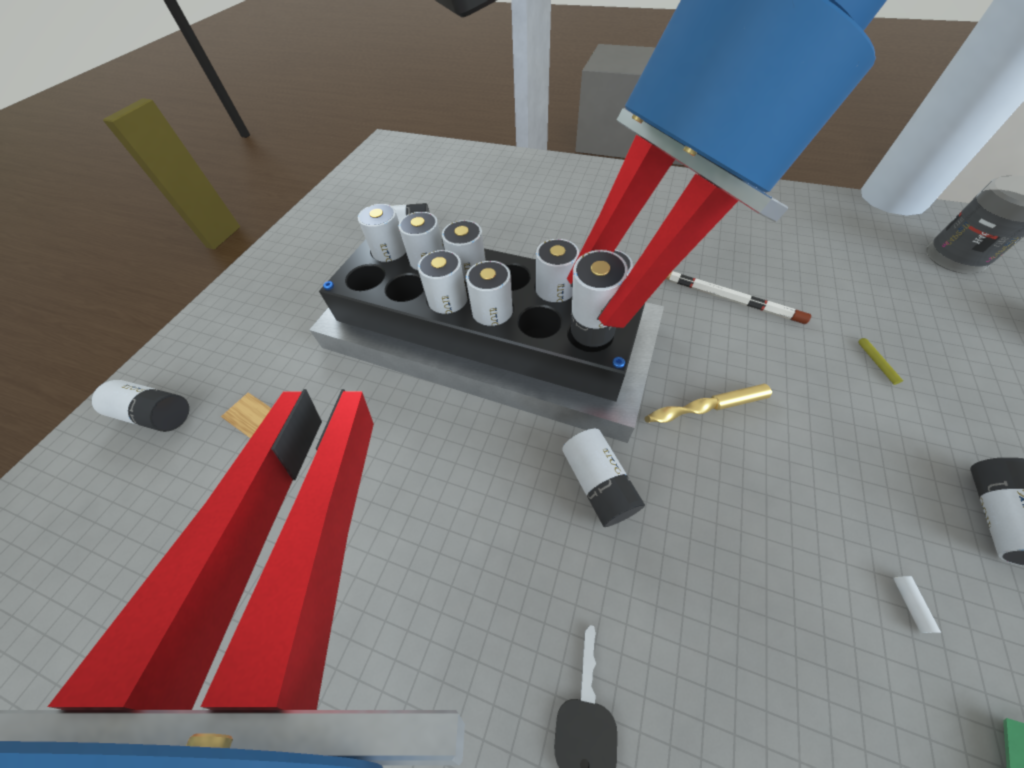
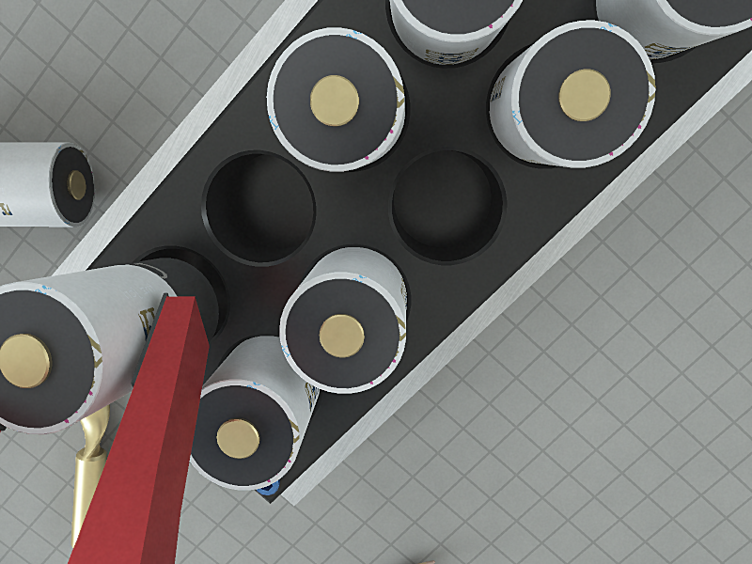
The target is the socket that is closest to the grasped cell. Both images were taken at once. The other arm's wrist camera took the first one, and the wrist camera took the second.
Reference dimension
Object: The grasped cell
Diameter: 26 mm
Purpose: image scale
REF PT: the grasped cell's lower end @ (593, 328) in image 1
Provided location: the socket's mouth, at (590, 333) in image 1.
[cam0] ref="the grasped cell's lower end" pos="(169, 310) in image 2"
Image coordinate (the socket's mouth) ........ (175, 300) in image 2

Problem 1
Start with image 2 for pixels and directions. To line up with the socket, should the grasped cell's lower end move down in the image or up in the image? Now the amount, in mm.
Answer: 1.3 mm up
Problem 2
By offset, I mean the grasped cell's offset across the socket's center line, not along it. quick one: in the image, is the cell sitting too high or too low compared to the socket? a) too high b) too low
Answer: b
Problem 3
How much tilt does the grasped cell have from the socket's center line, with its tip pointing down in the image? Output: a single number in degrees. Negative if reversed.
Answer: 6
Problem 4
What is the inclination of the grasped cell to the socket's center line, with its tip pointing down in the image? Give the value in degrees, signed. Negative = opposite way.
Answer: 6
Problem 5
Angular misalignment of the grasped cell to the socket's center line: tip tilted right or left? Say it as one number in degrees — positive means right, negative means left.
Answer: 4
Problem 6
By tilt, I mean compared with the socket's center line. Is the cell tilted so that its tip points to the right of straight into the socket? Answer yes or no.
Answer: yes
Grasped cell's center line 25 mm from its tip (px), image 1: (596, 301)
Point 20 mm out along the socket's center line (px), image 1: (594, 310)
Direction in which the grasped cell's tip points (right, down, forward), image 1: [0.11, 0.46, 0.88]
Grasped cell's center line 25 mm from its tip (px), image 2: (112, 330)
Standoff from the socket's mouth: 4.2 mm
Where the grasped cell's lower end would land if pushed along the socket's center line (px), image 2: (175, 305)
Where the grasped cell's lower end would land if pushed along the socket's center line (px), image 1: (592, 333)
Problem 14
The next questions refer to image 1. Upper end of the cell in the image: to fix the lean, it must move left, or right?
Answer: right
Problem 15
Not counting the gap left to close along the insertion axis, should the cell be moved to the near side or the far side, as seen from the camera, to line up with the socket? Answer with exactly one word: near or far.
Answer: near
